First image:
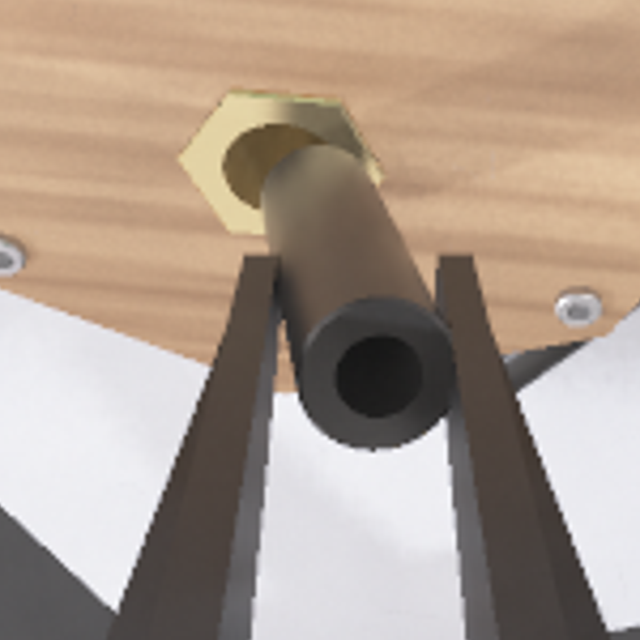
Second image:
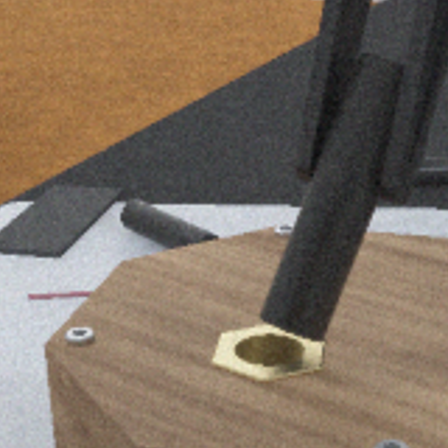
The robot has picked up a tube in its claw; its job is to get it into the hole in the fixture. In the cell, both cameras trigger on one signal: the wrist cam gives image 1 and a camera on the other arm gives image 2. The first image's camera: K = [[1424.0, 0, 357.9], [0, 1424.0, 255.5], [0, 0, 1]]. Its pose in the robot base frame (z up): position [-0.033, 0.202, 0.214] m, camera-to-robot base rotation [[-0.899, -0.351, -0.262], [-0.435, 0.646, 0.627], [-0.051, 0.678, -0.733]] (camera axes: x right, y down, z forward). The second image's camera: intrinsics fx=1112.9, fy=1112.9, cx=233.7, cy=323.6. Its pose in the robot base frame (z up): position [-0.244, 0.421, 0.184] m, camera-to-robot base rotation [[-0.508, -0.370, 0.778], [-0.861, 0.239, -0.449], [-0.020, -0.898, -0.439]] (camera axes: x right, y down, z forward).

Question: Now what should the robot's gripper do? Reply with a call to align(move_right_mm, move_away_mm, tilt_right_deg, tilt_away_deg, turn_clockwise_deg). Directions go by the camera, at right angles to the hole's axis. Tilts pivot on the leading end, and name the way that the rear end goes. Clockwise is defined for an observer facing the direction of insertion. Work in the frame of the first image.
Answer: align(-5.0, 0.9, -6, 26, 0)
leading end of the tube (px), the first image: (318, 201)
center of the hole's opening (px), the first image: (281, 170)
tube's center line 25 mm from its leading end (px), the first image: (340, 263)
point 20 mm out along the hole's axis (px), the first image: (265, 281)
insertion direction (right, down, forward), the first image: [0.05, -0.68, 0.73]
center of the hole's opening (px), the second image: (269, 349)
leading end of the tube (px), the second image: (290, 328)
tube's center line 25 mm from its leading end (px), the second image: (335, 214)
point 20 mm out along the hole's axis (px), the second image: (268, 261)
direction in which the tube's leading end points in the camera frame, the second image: [-0.35, 0.92, 0.16]
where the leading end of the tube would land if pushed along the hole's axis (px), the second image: (290, 354)
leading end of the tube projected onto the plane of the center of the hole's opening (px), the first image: (321, 170)
